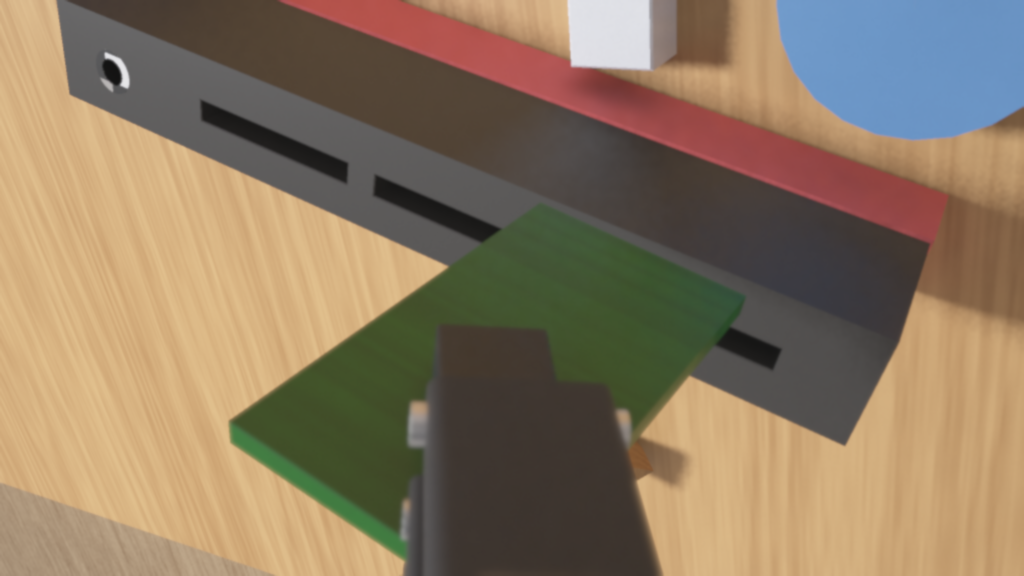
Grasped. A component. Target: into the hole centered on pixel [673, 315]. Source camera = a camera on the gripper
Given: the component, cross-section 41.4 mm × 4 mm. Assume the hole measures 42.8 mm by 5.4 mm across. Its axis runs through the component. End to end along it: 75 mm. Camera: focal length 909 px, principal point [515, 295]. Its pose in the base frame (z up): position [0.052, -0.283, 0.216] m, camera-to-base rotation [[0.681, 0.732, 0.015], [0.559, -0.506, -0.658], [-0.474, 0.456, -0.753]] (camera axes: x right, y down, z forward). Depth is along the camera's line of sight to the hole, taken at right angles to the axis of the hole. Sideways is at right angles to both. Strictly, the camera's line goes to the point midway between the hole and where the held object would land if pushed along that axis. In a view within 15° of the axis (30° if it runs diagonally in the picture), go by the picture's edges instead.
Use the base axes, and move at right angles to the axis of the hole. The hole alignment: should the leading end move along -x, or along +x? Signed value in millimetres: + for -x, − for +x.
-15

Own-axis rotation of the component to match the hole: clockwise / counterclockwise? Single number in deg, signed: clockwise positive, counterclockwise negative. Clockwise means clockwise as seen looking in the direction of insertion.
+1

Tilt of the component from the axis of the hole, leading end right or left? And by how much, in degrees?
right, 4°

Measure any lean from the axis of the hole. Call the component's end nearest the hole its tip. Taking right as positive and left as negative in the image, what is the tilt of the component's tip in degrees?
4°

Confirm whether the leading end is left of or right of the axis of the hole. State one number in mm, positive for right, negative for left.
-12

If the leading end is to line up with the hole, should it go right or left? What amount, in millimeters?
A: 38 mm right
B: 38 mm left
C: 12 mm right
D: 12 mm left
C

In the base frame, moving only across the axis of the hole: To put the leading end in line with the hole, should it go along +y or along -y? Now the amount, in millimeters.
-y, 11 mm

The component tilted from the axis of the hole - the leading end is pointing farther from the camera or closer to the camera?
closer

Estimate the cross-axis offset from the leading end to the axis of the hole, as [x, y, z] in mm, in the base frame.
[14.6, -11.1, 0.0]

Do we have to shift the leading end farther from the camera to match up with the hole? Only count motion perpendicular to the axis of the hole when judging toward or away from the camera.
yes

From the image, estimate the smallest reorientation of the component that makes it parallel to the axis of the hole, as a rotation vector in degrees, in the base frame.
[-4, 3, 0]

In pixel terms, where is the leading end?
[636, 255]

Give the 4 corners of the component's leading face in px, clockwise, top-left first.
[541, 201], [746, 295], [740, 313], [538, 219]

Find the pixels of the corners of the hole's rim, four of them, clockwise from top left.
[578, 262], [782, 349], [772, 371], [573, 283]

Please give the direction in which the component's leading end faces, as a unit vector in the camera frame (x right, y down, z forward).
[0.55, -0.44, 0.71]

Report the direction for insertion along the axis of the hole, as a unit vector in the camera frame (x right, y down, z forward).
[0.47, -0.46, 0.75]

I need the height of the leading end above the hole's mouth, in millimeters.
12 mm

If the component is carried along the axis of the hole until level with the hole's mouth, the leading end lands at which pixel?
[660, 229]
